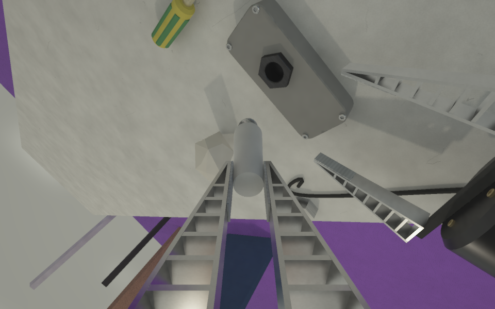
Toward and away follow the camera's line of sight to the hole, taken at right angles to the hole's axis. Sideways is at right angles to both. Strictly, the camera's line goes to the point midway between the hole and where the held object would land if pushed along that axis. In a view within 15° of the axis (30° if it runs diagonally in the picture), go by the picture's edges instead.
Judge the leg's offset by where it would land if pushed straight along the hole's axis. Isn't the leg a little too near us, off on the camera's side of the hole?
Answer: No
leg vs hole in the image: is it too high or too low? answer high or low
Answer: low
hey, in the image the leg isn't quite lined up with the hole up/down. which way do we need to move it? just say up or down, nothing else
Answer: up
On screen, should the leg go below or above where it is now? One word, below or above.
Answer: above
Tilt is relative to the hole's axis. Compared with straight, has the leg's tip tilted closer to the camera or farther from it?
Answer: Farther from the camera.
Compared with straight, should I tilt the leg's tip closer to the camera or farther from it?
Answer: Closer to the camera.
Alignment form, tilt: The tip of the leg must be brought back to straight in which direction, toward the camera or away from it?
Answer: The tip must be brought back 32° toward the camera.
